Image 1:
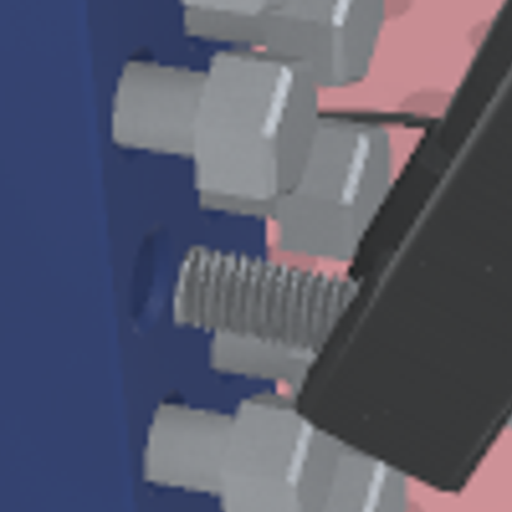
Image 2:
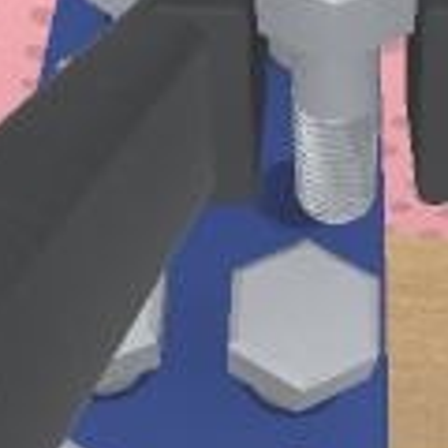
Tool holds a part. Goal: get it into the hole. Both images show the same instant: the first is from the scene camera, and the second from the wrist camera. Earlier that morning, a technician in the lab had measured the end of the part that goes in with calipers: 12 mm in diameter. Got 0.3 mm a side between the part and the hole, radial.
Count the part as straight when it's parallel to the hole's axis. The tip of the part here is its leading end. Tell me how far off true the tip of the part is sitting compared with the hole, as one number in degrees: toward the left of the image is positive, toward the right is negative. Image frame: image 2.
-7°

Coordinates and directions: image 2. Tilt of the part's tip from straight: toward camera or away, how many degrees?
Toward, 6°

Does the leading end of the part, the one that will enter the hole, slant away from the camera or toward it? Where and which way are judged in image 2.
toward

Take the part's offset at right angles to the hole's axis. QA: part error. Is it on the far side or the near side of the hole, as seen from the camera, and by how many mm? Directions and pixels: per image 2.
Near side, 3.8 mm

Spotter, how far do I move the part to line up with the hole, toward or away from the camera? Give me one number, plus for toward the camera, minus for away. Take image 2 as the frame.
-3.8 mm

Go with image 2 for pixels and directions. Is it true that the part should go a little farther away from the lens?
Yes

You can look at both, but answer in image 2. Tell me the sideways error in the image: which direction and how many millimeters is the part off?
Right, 5.9 mm

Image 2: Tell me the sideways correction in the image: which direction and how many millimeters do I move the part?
Left, 5.9 mm
